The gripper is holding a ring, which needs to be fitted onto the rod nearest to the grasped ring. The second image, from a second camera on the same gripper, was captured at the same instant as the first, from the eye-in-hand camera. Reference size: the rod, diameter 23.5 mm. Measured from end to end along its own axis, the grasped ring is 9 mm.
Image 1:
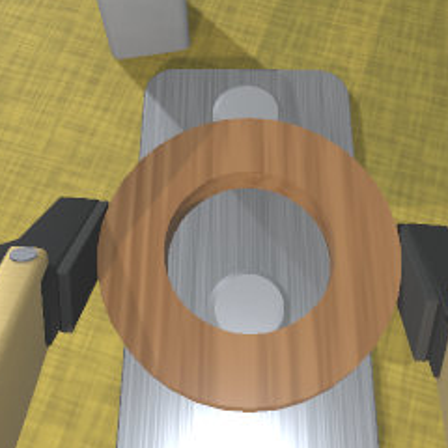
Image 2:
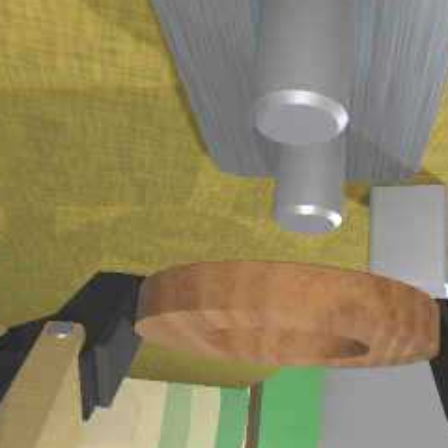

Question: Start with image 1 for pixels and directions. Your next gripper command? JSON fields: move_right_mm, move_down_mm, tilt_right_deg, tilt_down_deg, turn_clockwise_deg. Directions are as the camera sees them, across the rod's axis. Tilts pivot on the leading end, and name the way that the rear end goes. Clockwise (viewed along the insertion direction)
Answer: {"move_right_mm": 1.2, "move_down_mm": -1.1, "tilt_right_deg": 0, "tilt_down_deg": 0, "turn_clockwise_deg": 0}
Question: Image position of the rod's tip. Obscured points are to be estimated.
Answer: (249, 307)
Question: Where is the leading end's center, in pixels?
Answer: (248, 261)
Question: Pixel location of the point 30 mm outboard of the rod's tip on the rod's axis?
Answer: (252, 275)
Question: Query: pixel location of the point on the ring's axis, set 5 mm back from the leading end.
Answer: (249, 253)
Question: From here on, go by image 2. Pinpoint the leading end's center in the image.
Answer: (288, 305)
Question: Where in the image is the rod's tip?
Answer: (297, 125)
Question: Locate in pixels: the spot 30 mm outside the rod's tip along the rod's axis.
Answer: (287, 246)
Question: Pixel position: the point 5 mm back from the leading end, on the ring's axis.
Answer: (286, 328)
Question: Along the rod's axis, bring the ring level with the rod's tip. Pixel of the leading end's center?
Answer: (302, 123)
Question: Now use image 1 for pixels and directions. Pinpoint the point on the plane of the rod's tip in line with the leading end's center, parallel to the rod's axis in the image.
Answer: (245, 311)
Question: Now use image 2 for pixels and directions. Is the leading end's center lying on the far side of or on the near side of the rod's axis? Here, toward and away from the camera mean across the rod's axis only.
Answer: near side
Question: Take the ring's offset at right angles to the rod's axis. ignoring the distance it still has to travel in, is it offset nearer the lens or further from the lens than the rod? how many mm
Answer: nearer the lens, 1 mm
